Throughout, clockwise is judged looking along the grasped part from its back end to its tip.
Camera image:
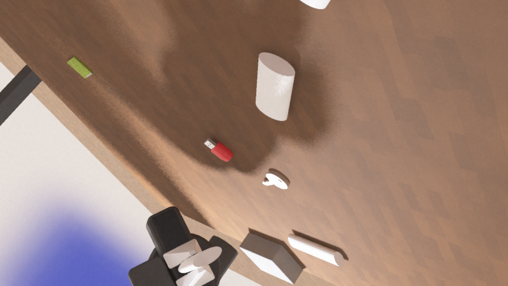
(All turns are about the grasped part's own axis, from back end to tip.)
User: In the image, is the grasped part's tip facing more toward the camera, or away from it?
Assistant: toward
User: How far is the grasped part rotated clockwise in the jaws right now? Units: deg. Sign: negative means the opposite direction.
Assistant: 3.2
